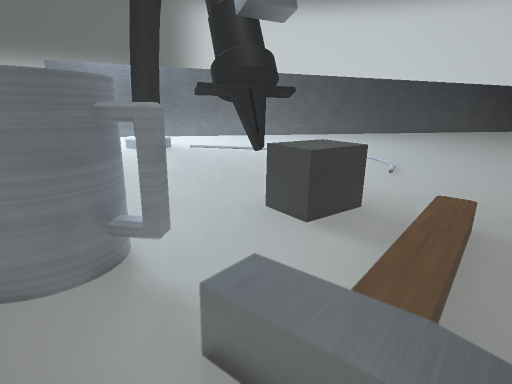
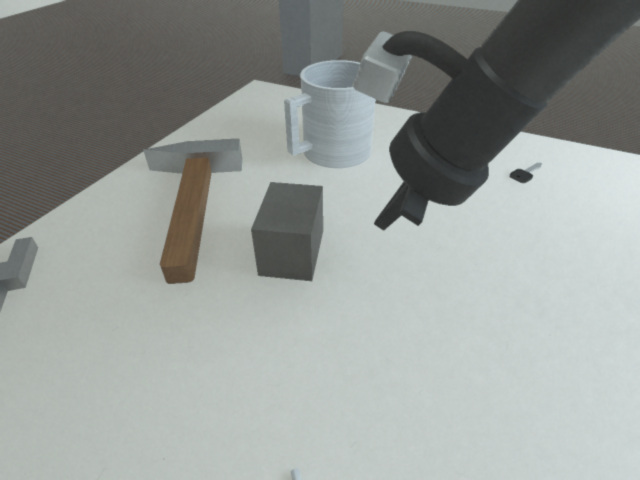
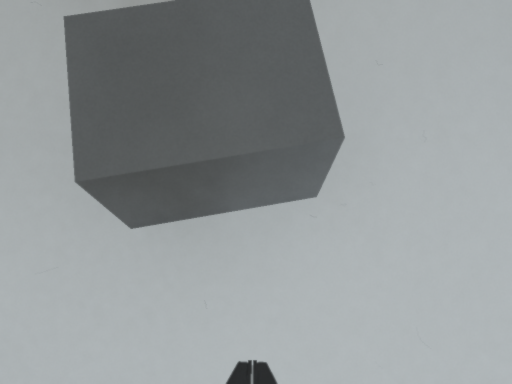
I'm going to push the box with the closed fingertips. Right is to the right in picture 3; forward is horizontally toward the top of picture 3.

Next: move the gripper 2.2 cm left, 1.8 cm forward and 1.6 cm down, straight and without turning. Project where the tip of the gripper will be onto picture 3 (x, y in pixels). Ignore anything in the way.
[178, 308]

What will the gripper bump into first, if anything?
Nothing
